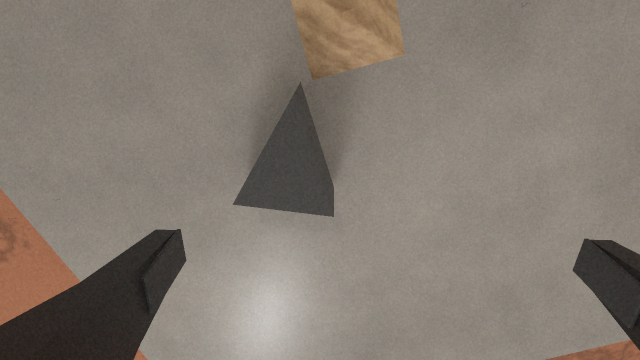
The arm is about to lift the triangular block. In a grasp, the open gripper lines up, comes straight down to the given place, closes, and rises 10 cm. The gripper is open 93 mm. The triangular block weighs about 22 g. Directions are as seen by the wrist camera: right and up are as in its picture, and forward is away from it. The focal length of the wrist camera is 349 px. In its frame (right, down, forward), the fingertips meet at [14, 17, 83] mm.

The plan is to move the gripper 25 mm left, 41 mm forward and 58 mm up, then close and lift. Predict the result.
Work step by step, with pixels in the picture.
Open fingertips: [157, 60] and [420, 62]
Their height above the table: 15 mm
Way in: clear.
Between the pads: nothing. They close 5 mm to the side of it.
Answer: The fingers miss it, and close on air.

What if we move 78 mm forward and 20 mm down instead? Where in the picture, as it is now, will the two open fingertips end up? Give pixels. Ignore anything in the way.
[250, 256] and [452, 261]
